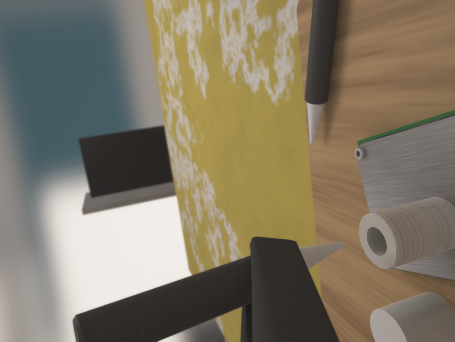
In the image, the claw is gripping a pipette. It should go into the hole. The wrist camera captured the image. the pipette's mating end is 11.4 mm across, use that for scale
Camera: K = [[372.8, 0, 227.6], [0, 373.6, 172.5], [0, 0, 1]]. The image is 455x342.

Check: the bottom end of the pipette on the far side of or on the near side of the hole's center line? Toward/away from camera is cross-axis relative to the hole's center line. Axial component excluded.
far side
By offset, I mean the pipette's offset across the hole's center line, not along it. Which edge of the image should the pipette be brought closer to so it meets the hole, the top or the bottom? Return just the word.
bottom
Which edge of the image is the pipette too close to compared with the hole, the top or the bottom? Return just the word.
top
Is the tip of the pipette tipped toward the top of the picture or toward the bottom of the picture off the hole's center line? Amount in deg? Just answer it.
4° up
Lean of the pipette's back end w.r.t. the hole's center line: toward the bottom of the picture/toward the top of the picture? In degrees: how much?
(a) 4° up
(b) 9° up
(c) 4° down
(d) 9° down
c
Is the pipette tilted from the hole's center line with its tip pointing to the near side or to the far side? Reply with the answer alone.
far side
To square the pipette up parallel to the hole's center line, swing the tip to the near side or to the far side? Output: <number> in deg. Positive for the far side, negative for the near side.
-13
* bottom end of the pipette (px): (342, 244)
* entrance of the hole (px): (376, 241)
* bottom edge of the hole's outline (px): (381, 255)
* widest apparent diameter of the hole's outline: 31 px
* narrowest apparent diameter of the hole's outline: 17 px
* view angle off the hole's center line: 55°
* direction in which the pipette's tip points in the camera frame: [0.85, -0.17, 0.49]
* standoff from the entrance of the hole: 1.3 cm
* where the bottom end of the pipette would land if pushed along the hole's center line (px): (367, 236)
